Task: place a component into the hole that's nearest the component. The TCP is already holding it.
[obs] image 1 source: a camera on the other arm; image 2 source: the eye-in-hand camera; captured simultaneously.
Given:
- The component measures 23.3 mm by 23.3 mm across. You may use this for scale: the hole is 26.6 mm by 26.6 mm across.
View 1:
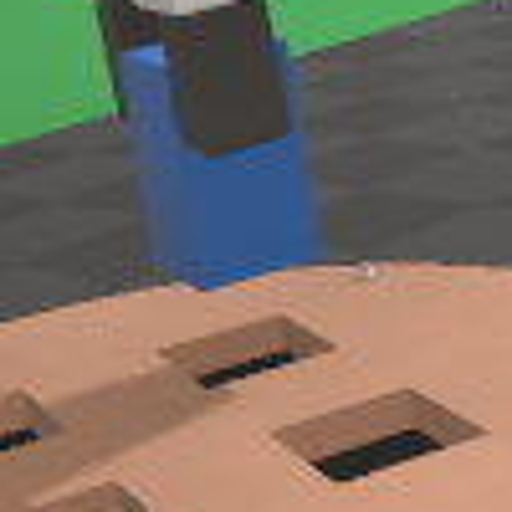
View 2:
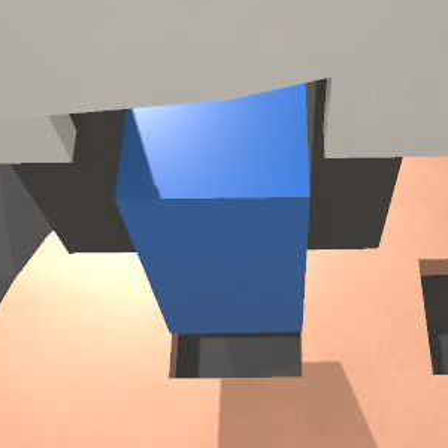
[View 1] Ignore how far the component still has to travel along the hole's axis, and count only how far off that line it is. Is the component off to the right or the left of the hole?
It's off to the right.

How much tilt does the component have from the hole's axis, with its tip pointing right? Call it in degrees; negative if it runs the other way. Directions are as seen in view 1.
1

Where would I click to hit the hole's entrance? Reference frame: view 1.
(245, 349)

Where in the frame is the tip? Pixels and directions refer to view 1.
(237, 261)

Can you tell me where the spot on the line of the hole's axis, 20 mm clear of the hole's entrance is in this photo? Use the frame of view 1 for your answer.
(229, 246)

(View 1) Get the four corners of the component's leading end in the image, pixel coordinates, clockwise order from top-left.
(155, 265), (268, 233), (321, 258), (202, 293)

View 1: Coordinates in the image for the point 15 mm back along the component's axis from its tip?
(223, 183)

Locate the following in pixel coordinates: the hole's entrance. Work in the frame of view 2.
(237, 317)

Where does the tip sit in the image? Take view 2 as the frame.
(237, 274)

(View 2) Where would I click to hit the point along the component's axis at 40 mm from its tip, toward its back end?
(216, 126)

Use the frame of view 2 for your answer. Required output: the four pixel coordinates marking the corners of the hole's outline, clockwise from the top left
(177, 262), (299, 260), (302, 376), (168, 378)

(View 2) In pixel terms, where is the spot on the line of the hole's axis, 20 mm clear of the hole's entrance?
(229, 269)

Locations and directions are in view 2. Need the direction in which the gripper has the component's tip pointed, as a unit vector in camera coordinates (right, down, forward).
[0.01, 0.45, 0.89]

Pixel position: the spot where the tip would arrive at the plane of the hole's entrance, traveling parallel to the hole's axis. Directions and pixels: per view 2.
(243, 315)

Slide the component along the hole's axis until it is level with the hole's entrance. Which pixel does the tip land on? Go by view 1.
(250, 350)
